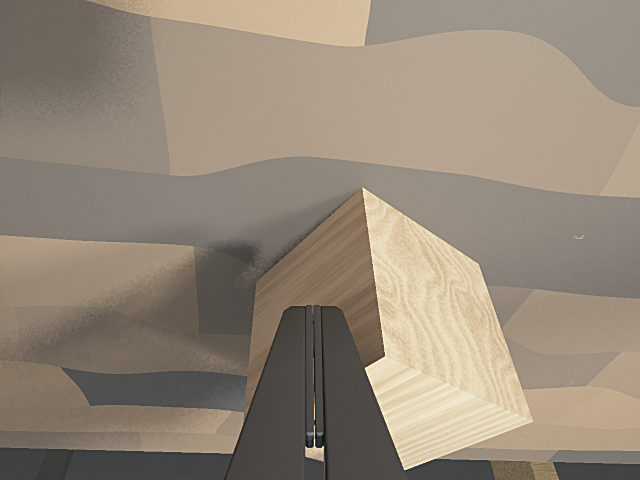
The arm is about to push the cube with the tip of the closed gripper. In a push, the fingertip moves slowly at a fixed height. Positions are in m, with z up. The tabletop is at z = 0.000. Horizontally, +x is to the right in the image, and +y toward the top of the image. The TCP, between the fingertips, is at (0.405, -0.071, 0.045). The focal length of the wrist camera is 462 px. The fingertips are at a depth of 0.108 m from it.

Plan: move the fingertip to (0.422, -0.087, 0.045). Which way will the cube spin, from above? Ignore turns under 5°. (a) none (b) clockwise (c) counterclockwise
b

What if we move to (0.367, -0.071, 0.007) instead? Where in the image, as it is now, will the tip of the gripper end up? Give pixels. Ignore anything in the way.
(179, 207)

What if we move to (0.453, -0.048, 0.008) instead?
(499, 140)

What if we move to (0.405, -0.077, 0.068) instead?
(314, 424)

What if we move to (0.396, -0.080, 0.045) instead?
(276, 335)
